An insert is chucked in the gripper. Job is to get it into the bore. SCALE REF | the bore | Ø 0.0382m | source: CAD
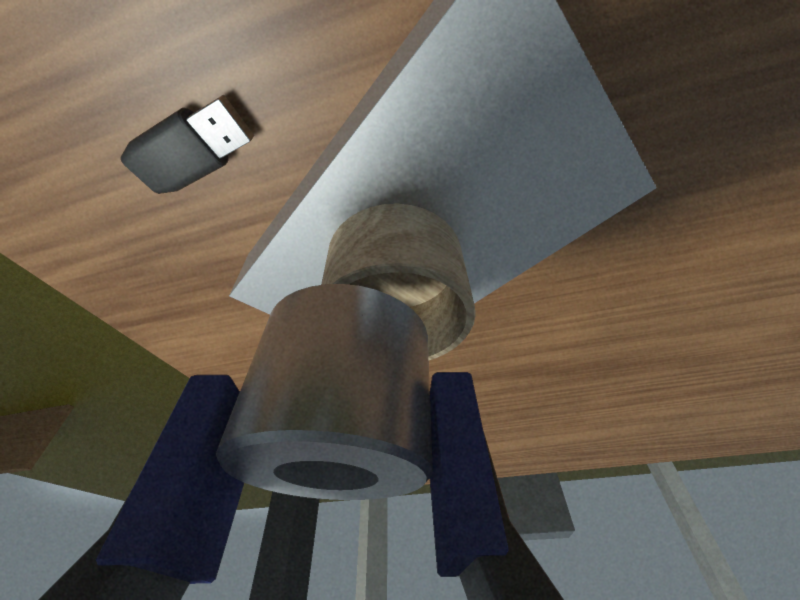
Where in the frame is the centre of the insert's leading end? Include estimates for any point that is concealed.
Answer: (349, 339)
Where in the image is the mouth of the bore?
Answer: (395, 324)
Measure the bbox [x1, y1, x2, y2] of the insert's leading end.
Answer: [268, 284, 427, 378]
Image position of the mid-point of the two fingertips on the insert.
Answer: (338, 401)
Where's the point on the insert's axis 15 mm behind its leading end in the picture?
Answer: (339, 398)
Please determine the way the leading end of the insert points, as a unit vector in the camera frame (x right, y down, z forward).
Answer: [0.03, -0.73, 0.68]
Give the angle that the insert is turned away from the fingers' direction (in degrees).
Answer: 5°
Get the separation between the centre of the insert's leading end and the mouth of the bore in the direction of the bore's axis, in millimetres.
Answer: 9 mm
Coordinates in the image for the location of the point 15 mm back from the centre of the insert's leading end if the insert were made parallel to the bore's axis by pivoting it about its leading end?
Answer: (343, 398)
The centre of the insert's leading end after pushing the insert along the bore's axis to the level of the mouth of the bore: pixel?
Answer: (352, 311)
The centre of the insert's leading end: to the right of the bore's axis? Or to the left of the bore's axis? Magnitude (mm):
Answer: Left, 12 mm
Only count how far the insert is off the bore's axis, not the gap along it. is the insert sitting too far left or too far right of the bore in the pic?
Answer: too far left
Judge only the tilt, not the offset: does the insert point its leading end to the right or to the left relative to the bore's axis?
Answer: Right
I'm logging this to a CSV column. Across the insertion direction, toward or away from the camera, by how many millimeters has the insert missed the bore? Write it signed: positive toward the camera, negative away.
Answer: 5
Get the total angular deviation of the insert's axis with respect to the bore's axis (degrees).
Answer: 3°
